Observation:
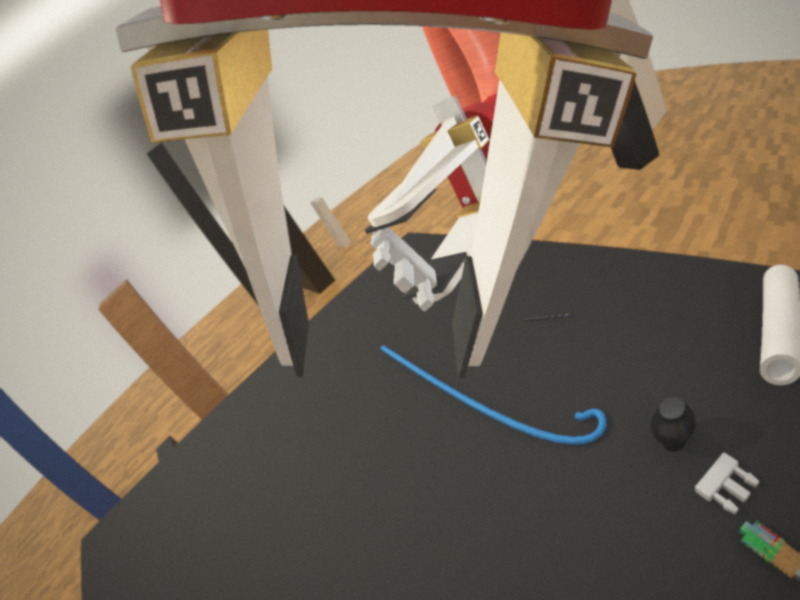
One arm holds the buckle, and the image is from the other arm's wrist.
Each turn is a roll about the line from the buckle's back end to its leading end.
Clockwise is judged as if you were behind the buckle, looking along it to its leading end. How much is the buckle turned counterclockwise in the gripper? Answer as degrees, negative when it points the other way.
-18
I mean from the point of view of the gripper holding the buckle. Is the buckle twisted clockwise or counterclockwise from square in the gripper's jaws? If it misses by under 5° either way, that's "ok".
clockwise
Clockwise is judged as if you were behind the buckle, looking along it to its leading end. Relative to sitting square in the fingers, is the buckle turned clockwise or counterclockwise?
clockwise
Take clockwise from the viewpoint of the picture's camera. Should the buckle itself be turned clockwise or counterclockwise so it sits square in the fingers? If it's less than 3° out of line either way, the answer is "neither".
clockwise
